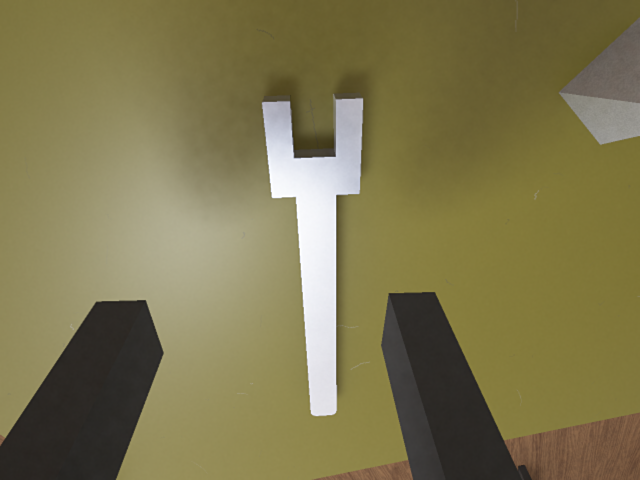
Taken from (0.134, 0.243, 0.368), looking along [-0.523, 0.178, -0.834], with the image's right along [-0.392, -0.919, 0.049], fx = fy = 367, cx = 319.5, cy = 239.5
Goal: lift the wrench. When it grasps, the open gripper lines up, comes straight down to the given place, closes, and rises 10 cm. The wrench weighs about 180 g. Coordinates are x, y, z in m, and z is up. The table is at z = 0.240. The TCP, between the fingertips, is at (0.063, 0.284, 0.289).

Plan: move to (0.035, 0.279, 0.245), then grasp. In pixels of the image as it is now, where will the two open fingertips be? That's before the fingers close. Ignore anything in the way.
(240, 288) and (396, 284)

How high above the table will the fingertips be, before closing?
0.005 m

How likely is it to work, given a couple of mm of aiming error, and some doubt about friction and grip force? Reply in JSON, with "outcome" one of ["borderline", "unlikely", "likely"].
{"outcome": "likely"}
